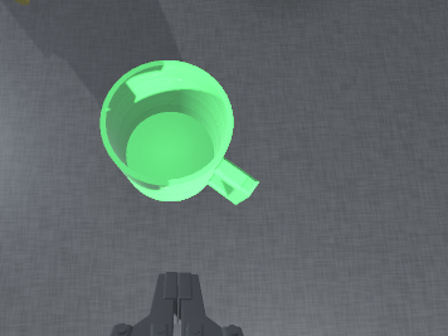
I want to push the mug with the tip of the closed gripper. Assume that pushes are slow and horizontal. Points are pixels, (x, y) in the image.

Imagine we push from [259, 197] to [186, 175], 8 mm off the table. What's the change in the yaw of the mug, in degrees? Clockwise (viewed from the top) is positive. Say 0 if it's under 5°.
26
